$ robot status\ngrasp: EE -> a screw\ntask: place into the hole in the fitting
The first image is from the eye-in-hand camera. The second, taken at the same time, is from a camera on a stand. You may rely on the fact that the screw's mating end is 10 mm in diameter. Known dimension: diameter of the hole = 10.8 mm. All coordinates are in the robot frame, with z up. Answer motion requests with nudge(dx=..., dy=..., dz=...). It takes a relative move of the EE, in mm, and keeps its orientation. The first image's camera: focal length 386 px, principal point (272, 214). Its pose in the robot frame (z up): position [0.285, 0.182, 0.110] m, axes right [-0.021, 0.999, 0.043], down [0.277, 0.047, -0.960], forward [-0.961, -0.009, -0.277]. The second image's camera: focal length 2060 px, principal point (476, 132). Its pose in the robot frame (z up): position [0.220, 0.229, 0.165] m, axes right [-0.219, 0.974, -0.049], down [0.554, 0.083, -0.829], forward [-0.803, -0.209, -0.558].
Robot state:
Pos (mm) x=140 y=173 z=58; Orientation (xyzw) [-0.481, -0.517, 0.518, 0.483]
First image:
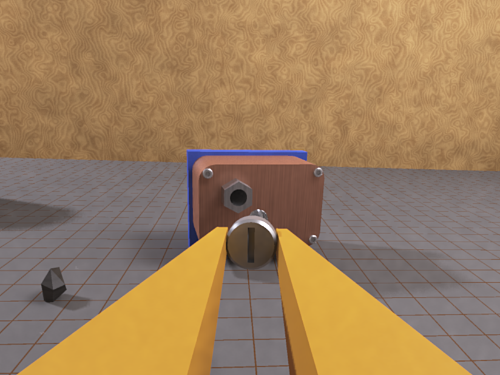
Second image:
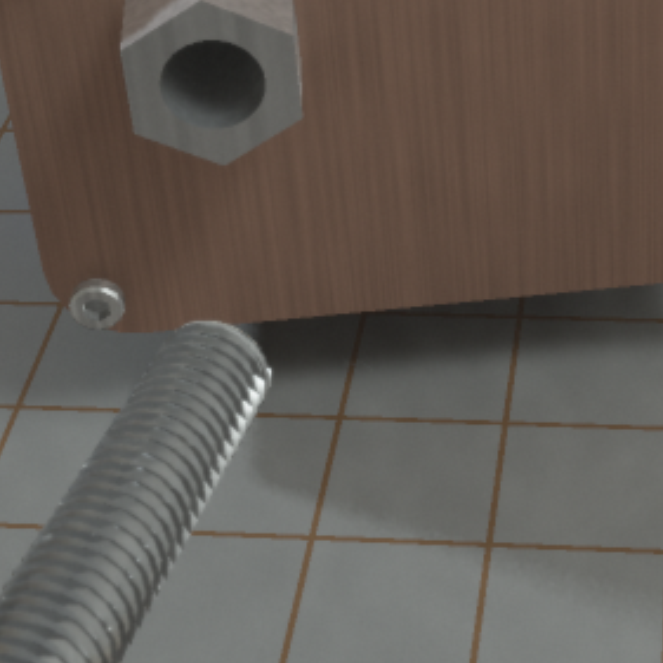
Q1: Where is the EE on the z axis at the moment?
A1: 58 mm
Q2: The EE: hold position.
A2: nudge(dx=0, dy=0, dz=0)
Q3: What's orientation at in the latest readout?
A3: [-0.481, -0.517, 0.518, 0.483]
